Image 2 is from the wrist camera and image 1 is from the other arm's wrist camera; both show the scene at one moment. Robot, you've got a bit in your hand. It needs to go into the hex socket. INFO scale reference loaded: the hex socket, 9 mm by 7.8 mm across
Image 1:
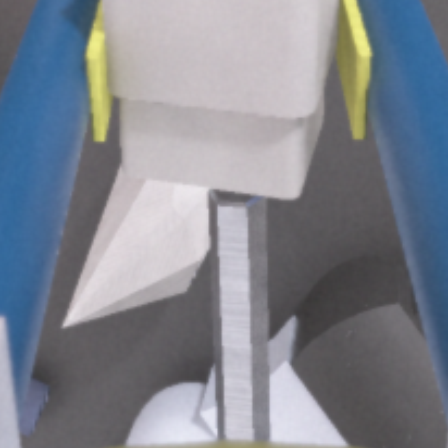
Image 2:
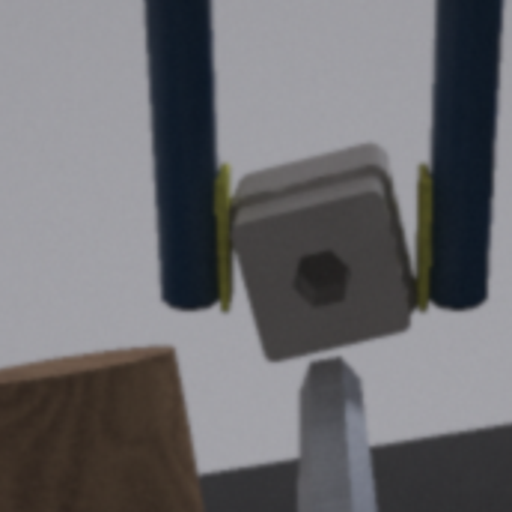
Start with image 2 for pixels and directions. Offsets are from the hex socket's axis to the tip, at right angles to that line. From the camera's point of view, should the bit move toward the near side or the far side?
Toward the near side.
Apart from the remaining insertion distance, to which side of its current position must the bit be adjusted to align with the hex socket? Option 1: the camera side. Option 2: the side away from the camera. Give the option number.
1
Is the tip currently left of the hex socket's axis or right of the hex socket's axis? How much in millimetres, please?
Right, 2 mm
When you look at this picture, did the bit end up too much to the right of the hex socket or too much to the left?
right
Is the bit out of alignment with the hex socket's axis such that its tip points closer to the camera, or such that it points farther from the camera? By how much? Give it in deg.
Farther, 2 deg
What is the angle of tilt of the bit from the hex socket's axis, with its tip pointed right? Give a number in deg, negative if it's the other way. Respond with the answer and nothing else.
-2
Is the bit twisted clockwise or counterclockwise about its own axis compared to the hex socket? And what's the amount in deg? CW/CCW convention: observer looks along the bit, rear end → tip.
Clockwise, 4 deg
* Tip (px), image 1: (236, 189)
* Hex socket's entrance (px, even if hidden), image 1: (227, 143)
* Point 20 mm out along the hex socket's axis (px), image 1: (227, 271)
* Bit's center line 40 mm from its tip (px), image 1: (242, 411)
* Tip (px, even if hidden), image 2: (330, 383)
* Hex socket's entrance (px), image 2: (322, 279)
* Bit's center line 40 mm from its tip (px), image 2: (335, 492)
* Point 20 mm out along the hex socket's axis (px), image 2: (319, 318)
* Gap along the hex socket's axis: 14 mm
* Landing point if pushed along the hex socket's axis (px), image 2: (331, 351)
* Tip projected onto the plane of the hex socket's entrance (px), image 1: (236, 102)
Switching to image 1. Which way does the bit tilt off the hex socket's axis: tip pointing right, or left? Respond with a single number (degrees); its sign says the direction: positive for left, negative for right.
2
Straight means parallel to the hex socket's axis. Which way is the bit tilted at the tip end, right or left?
Left
